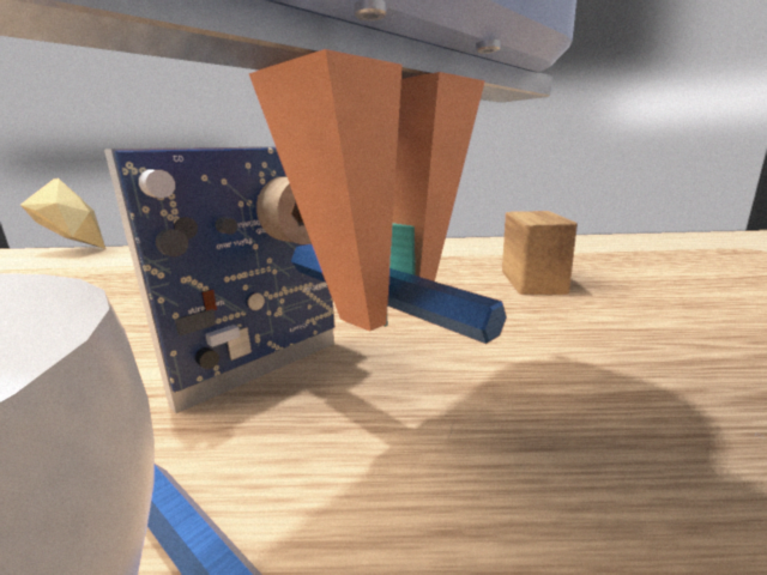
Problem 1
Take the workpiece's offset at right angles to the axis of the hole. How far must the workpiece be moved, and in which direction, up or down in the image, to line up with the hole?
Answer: 14.3 mm up
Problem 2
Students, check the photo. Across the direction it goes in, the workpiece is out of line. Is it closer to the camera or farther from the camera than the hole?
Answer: Closer
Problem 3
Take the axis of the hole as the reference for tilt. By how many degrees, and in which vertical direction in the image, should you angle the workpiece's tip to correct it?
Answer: 3° down
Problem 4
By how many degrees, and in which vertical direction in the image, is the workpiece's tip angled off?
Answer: 3° up
